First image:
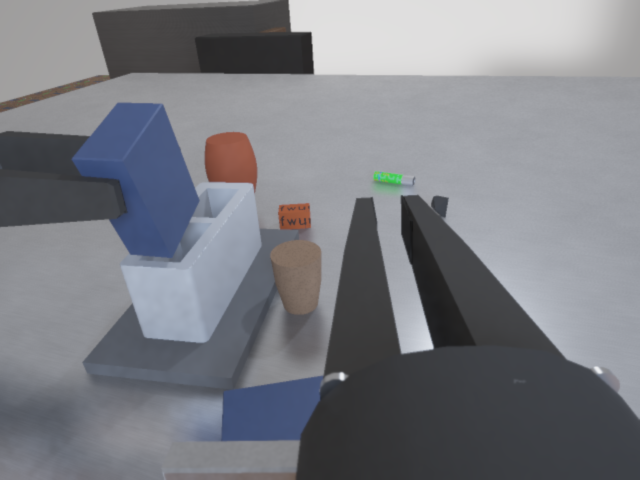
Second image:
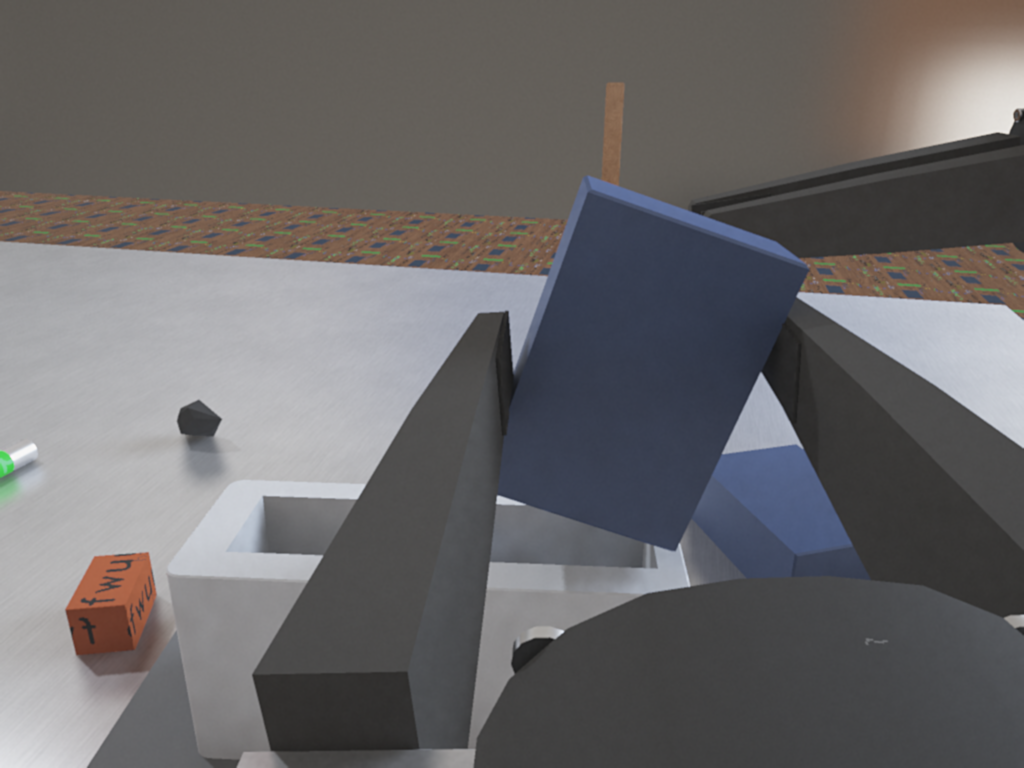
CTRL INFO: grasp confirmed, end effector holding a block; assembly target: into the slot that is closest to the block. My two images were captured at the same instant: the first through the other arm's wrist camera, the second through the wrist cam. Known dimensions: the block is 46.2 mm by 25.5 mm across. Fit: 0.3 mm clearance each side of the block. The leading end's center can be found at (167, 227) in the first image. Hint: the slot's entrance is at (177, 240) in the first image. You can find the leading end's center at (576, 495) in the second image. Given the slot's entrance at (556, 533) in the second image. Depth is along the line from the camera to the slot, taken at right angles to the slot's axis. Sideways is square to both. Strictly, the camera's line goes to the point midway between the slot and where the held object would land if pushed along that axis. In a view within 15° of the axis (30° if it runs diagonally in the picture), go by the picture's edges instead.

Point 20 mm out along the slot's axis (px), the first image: (170, 211)
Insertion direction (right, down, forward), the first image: [0.06, 0.86, 0.51]
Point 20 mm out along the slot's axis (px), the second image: (558, 461)
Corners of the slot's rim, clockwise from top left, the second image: (466, 502), (647, 509), (658, 568), (454, 560)
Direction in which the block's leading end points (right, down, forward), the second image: [-0.32, 0.88, 0.34]
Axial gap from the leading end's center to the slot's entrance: 11.9 mm
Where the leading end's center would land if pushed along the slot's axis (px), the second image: (574, 538)
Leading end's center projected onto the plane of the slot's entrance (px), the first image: (171, 244)
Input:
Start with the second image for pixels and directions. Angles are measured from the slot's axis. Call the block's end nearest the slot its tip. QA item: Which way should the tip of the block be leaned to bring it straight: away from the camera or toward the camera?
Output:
The tip should be leaned 3° away from the camera.
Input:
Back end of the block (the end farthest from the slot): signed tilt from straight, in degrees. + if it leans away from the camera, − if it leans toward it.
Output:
3°
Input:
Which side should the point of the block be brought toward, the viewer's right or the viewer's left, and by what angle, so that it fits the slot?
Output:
The viewer's right, 18°
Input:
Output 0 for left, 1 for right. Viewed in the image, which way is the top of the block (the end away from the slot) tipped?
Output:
1
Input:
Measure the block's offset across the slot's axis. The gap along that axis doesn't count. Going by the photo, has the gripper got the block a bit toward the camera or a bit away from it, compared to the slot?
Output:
A bit toward the camera, 1.6 mm.
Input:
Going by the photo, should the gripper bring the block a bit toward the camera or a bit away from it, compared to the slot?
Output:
A bit away from the camera, 1.6 mm.
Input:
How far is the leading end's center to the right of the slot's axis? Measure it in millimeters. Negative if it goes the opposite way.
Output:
4.5
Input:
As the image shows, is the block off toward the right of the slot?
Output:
Yes
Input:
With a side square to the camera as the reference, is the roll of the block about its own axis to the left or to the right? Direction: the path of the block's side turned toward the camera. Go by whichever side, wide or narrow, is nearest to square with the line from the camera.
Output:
Right
